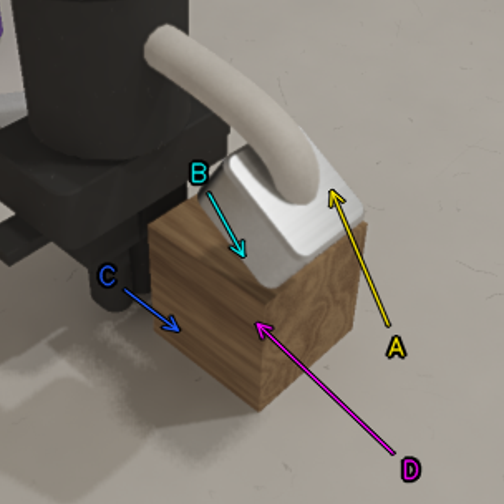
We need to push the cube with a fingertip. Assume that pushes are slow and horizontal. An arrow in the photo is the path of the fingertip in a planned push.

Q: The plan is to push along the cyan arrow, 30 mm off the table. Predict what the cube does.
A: It slides along with almost no turn.

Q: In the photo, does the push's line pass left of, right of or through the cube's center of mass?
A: Through it

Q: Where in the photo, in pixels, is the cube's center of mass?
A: (255, 279)

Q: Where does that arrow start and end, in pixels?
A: From (208, 193) to (243, 255)
